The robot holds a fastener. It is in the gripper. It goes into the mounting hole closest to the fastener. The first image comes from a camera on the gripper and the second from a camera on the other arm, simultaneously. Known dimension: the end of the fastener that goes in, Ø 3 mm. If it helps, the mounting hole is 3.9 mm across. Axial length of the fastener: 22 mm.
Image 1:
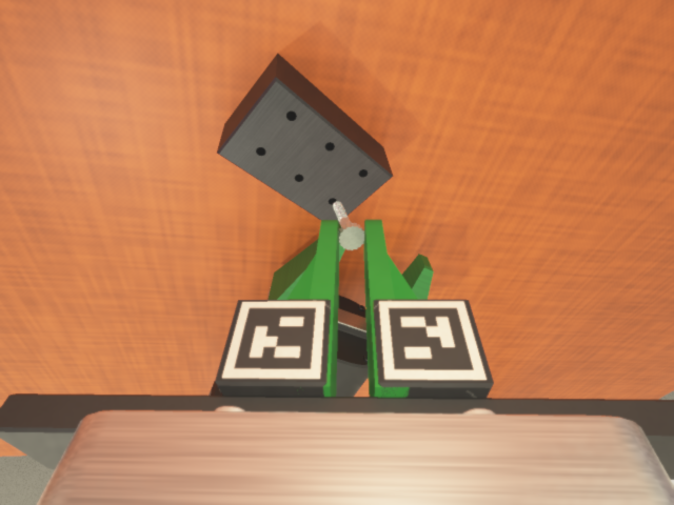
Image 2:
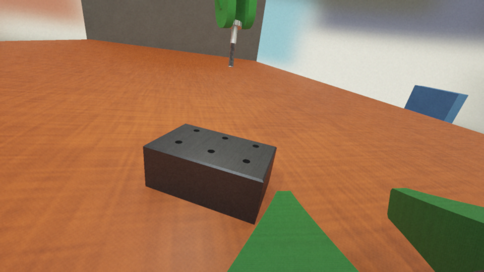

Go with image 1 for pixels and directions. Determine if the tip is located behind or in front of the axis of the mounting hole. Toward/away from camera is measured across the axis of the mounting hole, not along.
In front

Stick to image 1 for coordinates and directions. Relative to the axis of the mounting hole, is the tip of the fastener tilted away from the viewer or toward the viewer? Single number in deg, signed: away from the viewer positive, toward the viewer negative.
14

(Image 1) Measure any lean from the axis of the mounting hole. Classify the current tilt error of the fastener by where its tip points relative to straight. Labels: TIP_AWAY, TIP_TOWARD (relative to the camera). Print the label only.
TIP_AWAY

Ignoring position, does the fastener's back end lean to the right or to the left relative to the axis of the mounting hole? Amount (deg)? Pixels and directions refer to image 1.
Right, 7°
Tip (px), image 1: (337,205)
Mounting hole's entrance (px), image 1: (329,146)
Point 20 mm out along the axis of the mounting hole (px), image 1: (333,175)
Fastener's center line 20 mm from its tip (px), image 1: (350,234)
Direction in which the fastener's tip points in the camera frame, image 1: [-0.18, -0.50, 0.85]
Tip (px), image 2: (230,67)
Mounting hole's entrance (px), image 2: (225,138)
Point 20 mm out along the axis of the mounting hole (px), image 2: (228,105)
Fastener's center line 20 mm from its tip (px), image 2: (234,27)
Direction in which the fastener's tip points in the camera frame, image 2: [-0.11, 0.98, 0.14]
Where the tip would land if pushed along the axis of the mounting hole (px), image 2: (223,136)
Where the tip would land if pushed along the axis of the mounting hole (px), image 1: (328,141)
